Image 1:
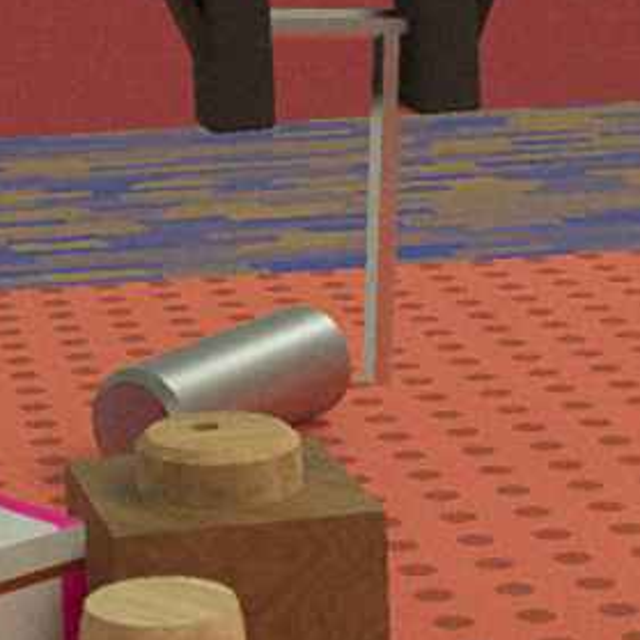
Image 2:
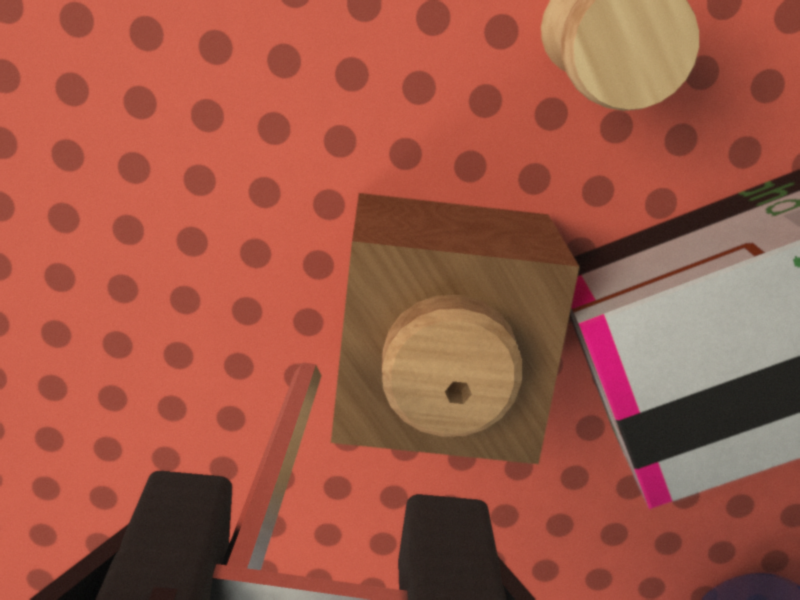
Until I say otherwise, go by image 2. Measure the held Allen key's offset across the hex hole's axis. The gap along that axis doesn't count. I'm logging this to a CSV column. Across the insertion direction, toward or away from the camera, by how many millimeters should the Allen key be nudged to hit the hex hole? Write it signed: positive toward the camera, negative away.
-5.7

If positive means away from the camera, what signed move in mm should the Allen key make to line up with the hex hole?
+5.7 mm

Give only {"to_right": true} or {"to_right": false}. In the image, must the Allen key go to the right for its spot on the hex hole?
{"to_right": true}

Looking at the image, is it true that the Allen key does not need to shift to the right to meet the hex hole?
No

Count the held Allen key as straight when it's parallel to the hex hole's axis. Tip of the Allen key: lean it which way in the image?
Left
